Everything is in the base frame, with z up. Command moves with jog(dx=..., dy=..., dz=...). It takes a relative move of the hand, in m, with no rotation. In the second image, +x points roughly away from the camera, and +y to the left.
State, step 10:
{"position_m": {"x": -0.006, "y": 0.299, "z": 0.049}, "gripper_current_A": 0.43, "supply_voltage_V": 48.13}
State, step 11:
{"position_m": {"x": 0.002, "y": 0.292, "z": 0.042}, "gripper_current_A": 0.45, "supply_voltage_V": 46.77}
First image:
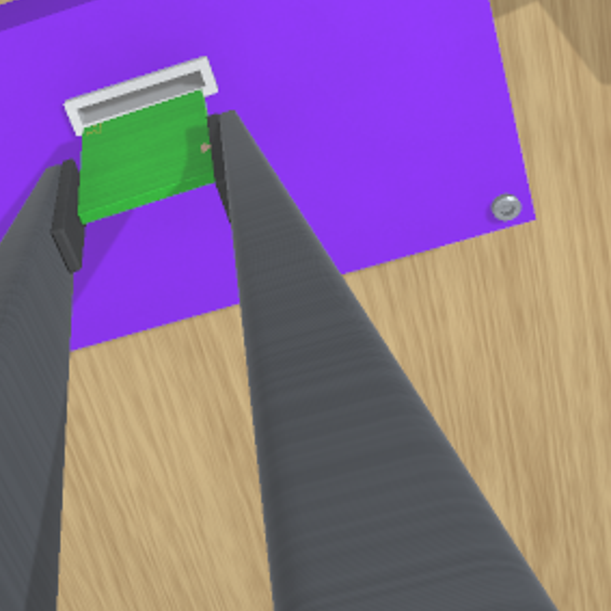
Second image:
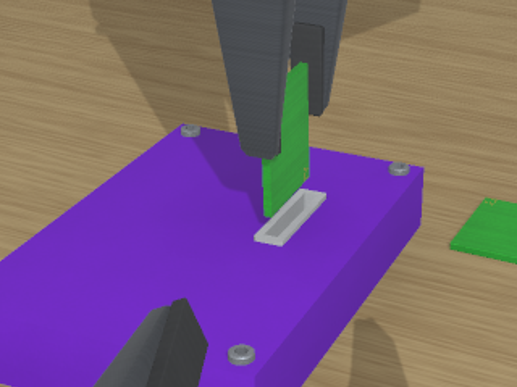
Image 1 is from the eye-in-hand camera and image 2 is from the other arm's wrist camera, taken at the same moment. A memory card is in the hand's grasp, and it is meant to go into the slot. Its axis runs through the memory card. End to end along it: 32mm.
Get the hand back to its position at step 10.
jog(dx=-0.008, dy=0.007, dz=0.007)

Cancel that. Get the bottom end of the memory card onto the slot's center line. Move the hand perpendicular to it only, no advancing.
jog(dx=0.000, dy=-0.001, dz=0.000)

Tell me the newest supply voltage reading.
46.77 V
